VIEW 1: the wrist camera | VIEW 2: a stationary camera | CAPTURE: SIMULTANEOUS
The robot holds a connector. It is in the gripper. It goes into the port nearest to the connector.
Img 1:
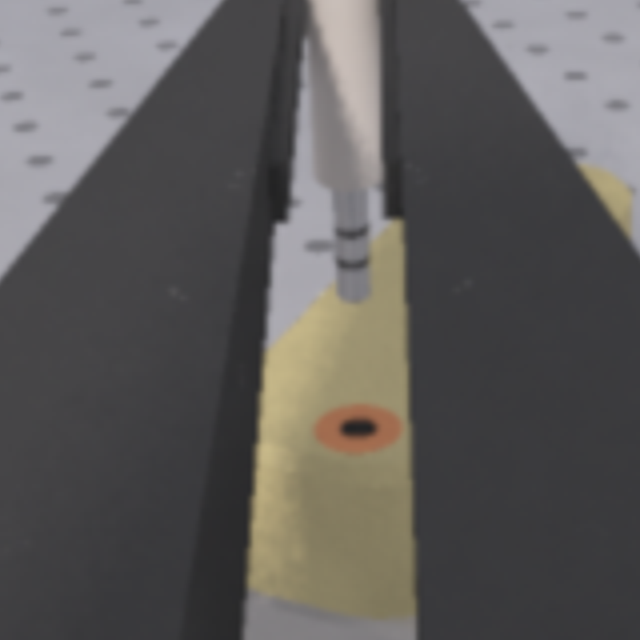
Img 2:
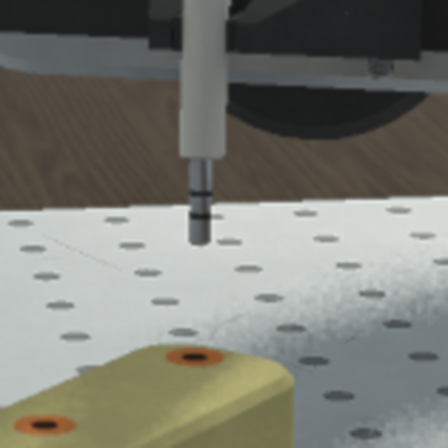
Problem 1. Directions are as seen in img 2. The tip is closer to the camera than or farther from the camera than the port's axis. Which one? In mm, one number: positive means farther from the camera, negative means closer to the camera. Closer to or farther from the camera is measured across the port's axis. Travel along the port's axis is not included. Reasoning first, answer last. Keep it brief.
Img 2: tip at (199, 244), port at (194, 357)
Img 1: tip at (354, 297), port at (358, 428)
Let g be the gap along the axis, d the offset away from img 2's camera, and s the offset to the right in img 2
s ≈ 0.5 mm
In img 2 it looks 17.3 mm out along the axis: 0.95 g + 0.3 d = 17.3
In img 1 it looks 12.4 mm out along the axis: 0.86 g - 0.51 d - 0.07 s = 12.4
Solving: g = 16.9 mm, d = 4.1 mm
Final answer: 4.1
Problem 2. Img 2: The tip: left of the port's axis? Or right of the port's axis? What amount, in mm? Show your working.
Tip at (199, 244), port at (194, 357)
Gap along the axis ≈ 16.9 mm
Pushed straight in, it lands at (198, 349)
Its miss has a component of 3.4 px right
Scale that way ≈ 6.41 px/mm
Offset = 3.4 / 6.41 = 0.5 mm
Final answer: 0.5 mm right
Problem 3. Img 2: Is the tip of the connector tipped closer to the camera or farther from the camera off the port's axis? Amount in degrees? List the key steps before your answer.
Tip at (199, 244)
30 mm back along its center line: (204, 53)
If it were straight, that would be at (201, 56)
The difference has a component of 4.6 px farther from the camera
At about 1.35 px/mm, that's 4.6 / 1.35 = 3.4 mm
Its upper end leans asin(3.4 / 30) = 7° that way, so its tip points closer to the camera
Final answer: 7 deg closer
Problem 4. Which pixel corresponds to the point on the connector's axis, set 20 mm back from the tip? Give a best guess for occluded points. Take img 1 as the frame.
(347, 117)
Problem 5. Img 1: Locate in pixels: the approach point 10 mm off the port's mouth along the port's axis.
(355, 340)
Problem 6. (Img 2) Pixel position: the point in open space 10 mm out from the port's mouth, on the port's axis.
(195, 295)
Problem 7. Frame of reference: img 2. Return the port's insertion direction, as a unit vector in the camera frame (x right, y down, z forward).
[0.00, 0.99, 0.15]
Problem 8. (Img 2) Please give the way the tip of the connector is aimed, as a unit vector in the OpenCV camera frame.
[-0.03, 1.00, 0.04]
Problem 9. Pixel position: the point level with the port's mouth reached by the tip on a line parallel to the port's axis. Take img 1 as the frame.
(359, 450)
